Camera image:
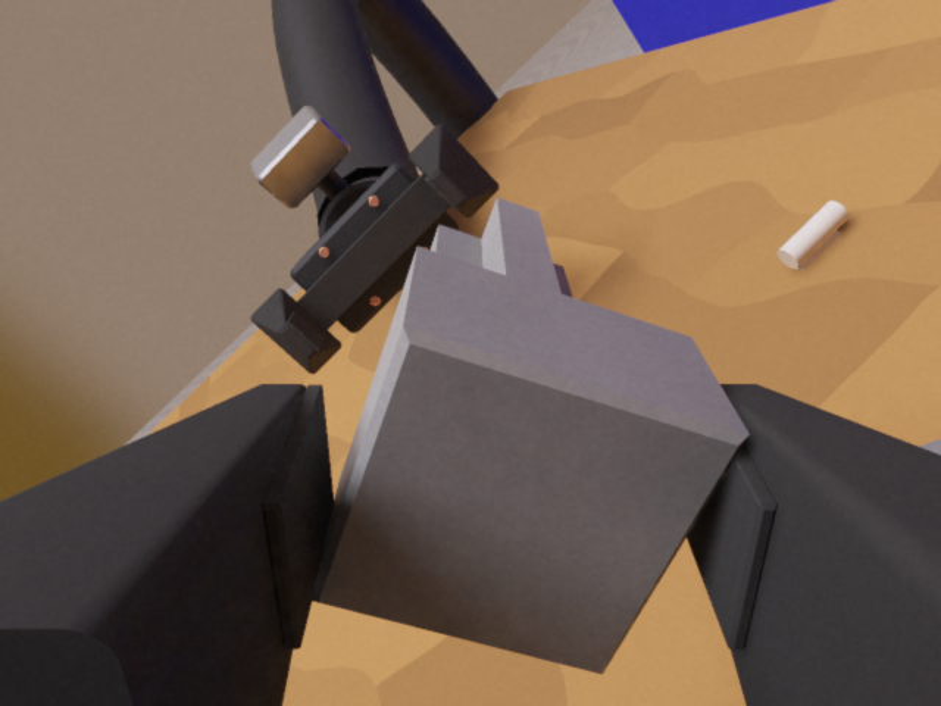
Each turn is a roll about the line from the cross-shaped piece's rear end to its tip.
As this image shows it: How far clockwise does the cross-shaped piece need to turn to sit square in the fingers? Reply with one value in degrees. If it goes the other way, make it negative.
-19.4
